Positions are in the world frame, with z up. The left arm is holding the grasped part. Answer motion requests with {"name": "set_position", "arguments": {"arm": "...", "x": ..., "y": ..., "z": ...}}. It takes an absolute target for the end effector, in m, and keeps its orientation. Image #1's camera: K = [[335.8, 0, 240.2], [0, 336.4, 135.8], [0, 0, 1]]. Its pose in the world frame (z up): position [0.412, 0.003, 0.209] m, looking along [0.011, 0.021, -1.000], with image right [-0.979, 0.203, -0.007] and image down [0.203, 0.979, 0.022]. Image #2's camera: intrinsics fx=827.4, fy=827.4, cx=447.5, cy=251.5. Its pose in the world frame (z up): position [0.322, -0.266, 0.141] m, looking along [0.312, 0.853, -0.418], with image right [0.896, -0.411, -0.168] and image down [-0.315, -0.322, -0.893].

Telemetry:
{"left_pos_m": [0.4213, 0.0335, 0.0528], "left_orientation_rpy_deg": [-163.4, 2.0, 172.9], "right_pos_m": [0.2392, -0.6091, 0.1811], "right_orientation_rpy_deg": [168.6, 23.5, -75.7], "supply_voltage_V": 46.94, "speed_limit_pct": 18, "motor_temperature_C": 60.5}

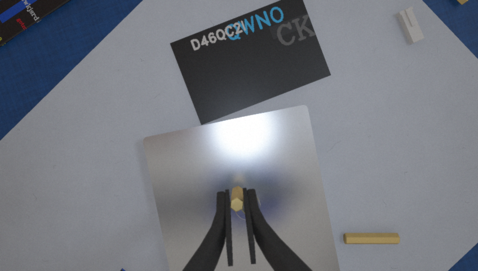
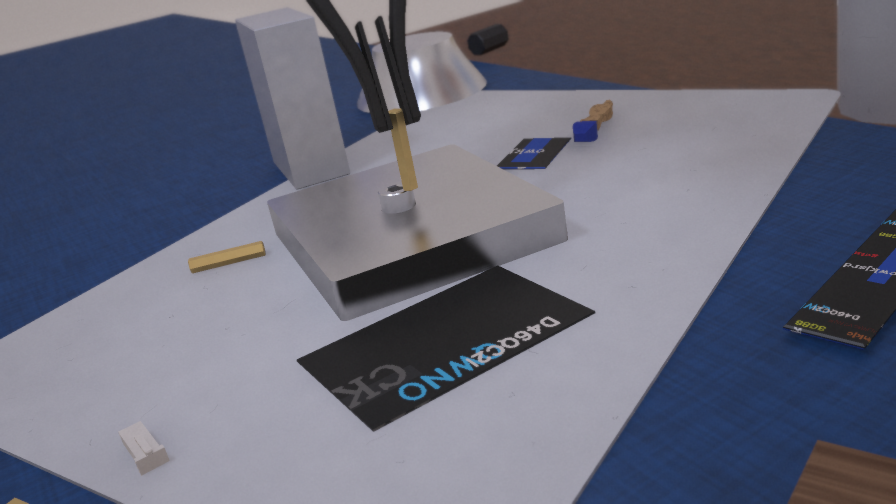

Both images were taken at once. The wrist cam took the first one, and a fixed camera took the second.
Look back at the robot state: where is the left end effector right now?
[0.4213, 0.0335, 0.0528]
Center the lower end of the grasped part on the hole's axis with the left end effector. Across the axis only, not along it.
{"name": "set_position", "arguments": {"arm": "left", "x": 0.4177, "y": 0.0432, "z": 0.0528}}
